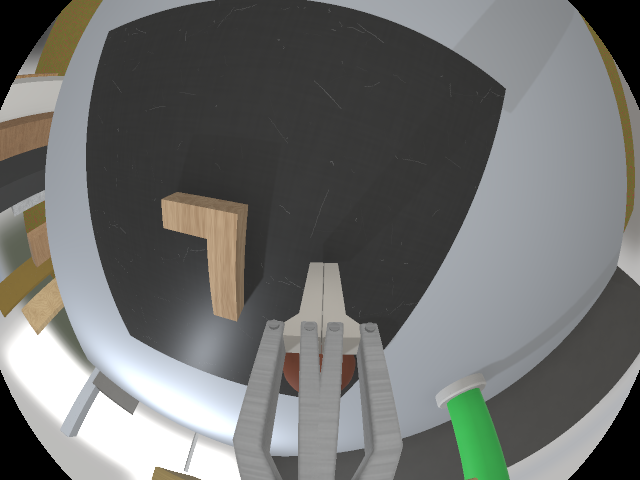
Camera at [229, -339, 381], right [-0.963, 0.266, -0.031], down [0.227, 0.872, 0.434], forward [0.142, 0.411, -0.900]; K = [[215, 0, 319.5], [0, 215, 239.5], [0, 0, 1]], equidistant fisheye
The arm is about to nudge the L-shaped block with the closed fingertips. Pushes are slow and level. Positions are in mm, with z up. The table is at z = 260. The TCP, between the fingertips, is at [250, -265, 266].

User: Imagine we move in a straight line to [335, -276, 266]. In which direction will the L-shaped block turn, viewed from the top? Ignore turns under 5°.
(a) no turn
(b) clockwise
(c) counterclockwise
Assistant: b
